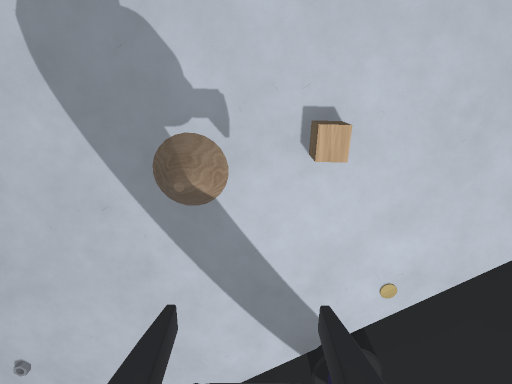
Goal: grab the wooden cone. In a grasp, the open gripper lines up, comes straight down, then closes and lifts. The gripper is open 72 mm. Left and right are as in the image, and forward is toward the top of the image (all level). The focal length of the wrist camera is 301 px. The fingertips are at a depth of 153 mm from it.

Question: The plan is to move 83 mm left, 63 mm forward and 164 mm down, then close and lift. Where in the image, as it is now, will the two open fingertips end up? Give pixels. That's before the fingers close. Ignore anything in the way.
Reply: [123, 139] and [200, 140]

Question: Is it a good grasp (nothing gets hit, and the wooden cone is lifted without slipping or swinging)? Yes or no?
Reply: No
